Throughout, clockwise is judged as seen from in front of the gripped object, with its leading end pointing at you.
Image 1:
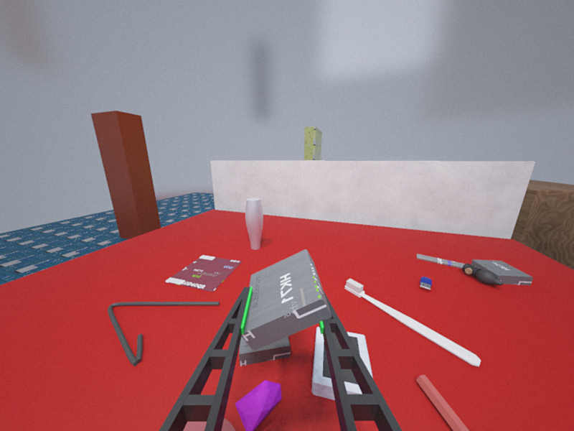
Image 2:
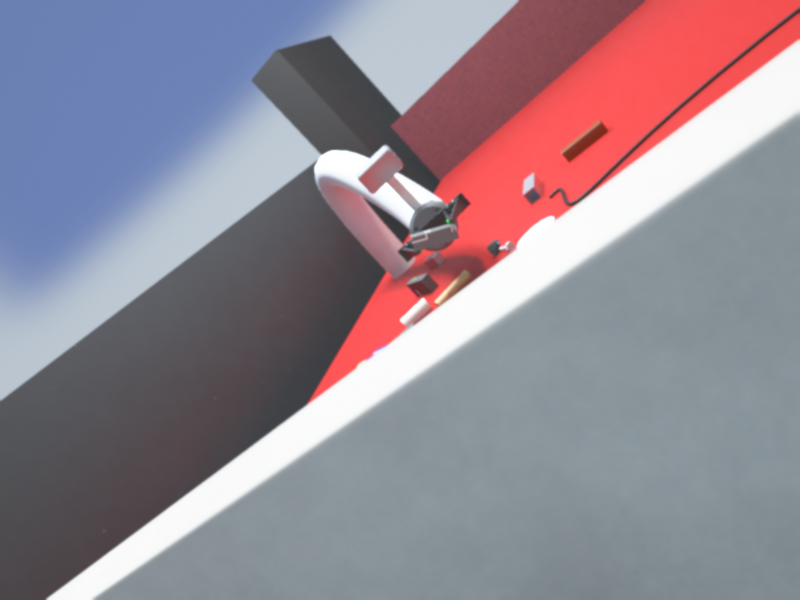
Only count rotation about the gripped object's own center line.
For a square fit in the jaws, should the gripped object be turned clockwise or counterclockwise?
counterclockwise

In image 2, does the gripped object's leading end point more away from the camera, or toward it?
toward
